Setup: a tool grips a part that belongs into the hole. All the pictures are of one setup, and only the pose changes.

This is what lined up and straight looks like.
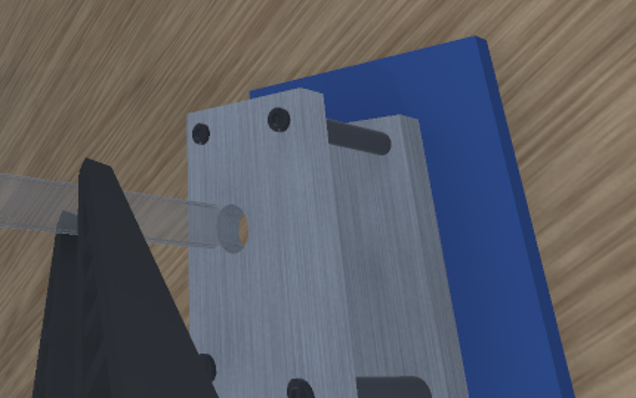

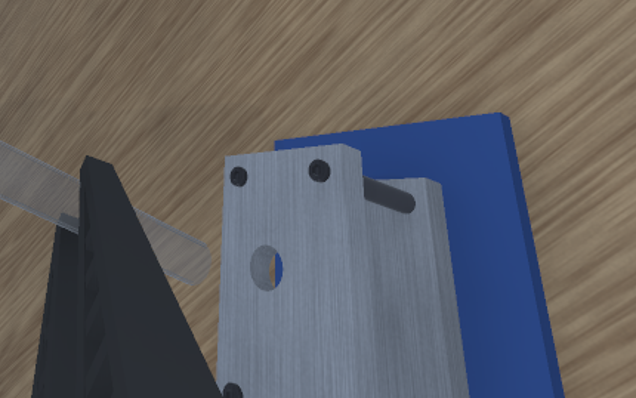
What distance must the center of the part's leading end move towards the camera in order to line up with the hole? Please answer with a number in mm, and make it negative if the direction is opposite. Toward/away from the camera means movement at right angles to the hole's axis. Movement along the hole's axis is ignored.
-3.5
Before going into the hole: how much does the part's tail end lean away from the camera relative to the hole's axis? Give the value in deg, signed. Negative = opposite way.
-2.8
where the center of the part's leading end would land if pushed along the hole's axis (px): [277, 283]
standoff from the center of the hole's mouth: 23.6 mm
